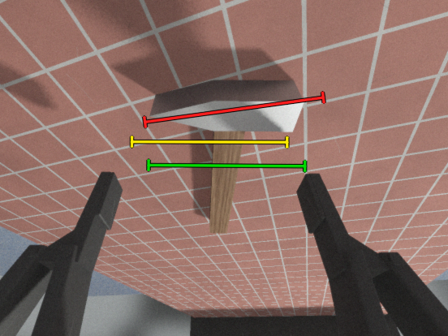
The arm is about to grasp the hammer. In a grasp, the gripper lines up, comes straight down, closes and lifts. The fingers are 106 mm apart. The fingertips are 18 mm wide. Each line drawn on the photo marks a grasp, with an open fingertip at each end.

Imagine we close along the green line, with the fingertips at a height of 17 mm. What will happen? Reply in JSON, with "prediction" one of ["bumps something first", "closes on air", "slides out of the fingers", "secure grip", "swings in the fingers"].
{"prediction": "closes on air"}
